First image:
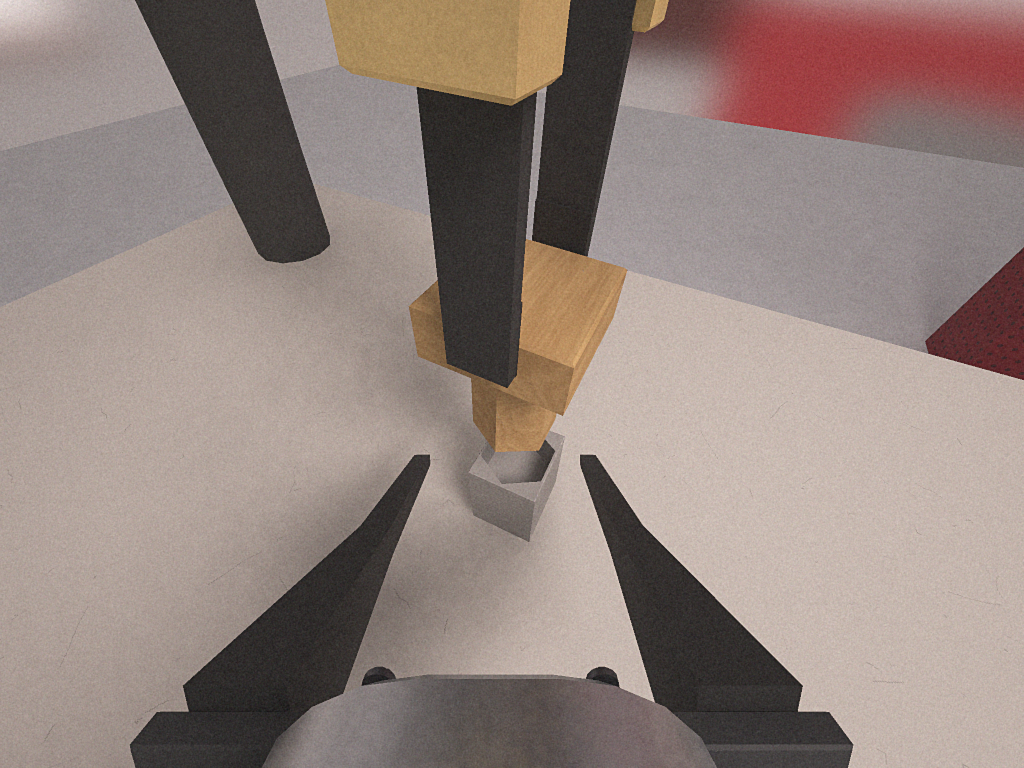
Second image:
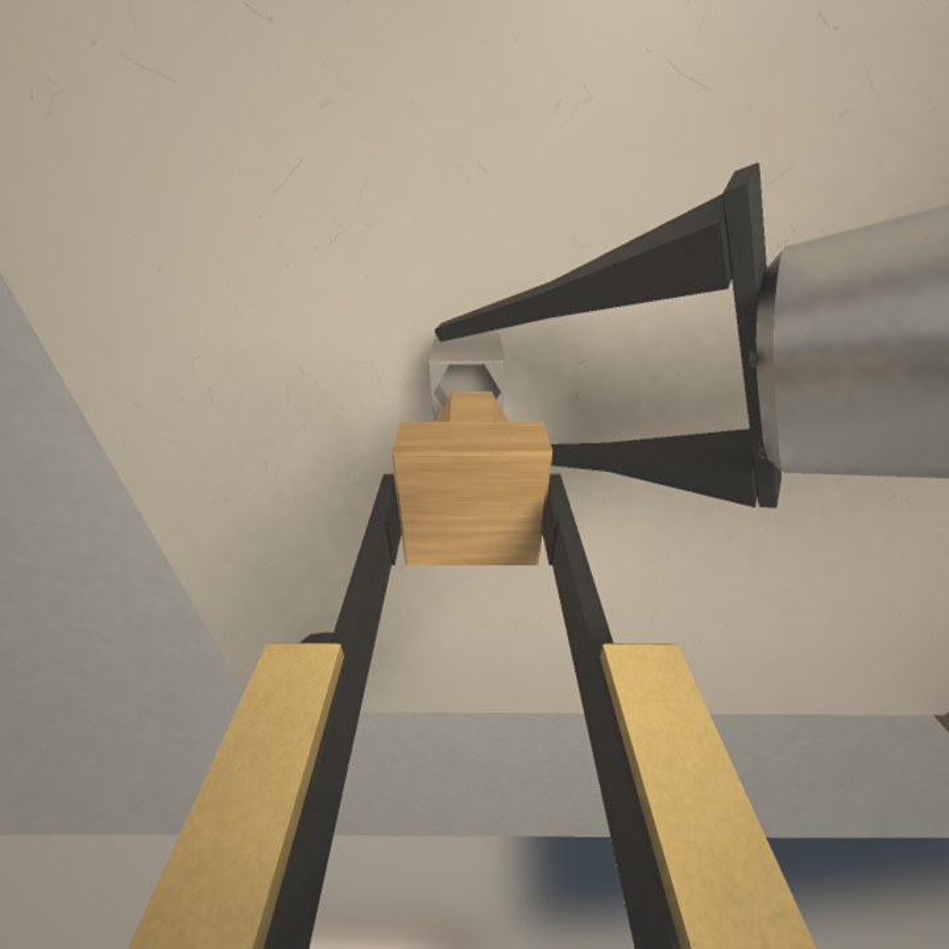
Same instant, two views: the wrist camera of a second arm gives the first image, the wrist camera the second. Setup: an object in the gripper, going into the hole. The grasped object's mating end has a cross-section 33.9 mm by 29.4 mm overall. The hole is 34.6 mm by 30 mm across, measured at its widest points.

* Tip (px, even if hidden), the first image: (514, 422)
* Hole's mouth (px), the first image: (518, 453)
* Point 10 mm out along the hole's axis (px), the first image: (519, 441)
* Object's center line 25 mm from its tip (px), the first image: (517, 382)
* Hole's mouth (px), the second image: (467, 392)
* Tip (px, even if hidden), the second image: (471, 420)
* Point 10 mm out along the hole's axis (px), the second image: (467, 401)
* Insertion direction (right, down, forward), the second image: [0.00, -0.57, 0.82]
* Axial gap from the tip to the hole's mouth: 26.1 mm
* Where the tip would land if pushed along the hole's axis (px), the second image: (471, 395)
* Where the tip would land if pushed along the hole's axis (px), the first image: (512, 455)
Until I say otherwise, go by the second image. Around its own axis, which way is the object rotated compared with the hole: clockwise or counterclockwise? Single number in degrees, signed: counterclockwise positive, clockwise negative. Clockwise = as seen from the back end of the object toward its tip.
-1
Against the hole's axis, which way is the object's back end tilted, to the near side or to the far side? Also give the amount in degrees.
1° to the near side
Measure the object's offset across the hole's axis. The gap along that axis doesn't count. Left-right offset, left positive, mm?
-2.3 mm
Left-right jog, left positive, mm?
2.3 mm
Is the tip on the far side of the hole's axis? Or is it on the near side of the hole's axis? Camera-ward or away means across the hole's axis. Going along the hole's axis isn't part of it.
Far side
